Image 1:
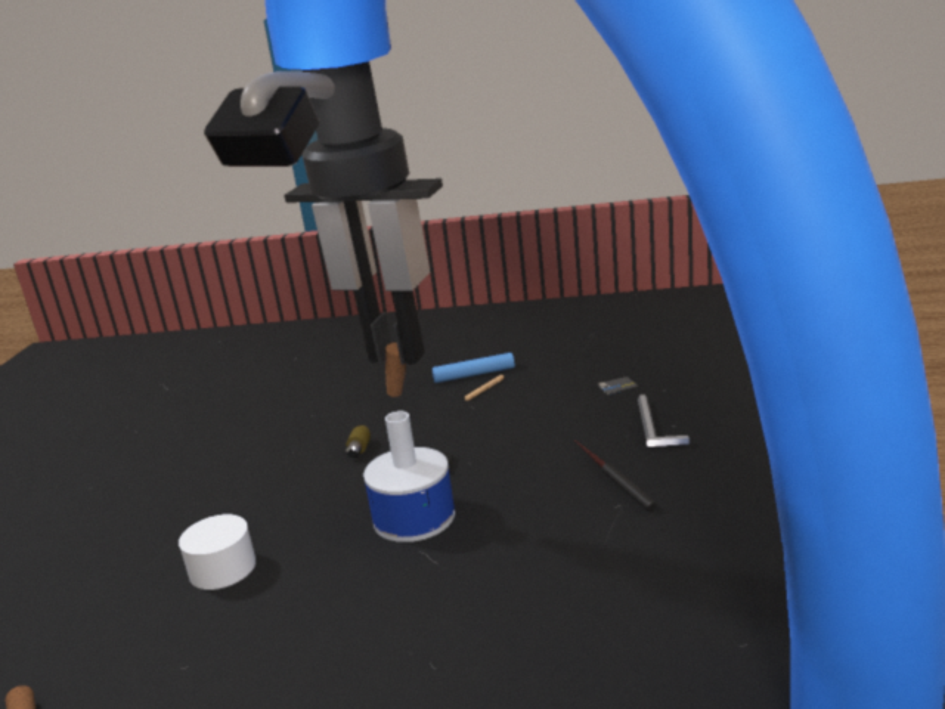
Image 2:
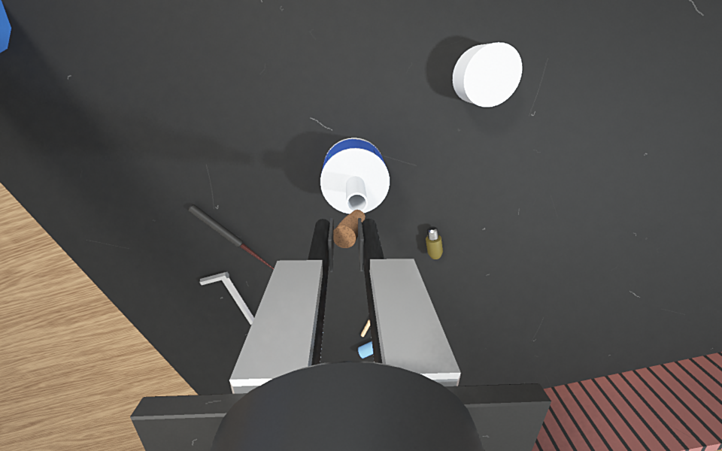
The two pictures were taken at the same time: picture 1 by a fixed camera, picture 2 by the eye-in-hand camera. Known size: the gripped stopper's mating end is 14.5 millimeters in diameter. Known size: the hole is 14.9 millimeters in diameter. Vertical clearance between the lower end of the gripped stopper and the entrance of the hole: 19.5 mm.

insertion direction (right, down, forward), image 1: [0.12, 0.91, 0.39]
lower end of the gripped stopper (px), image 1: (394, 392)
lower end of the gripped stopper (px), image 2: (357, 216)
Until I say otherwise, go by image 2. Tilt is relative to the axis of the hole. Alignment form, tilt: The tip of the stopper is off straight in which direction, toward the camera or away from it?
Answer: The tip is off straight by 8° away from the camera.
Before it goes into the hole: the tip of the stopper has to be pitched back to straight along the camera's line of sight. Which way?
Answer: Toward the lens
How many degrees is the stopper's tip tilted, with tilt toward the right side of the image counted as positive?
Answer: 15°
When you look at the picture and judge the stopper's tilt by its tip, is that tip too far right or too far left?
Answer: The tip is too far right.
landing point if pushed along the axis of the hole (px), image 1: (398, 415)
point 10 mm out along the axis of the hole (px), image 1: (395, 404)
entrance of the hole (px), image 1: (397, 417)
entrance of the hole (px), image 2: (356, 203)
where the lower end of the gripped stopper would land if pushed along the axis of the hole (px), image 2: (356, 205)
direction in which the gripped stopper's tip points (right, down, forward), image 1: [-0.10, 0.82, 0.56]
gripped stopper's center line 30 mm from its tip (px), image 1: (396, 358)
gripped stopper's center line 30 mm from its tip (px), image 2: (347, 231)
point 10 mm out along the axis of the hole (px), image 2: (357, 208)
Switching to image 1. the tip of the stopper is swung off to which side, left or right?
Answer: left
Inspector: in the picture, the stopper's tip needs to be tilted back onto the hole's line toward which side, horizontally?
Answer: Right
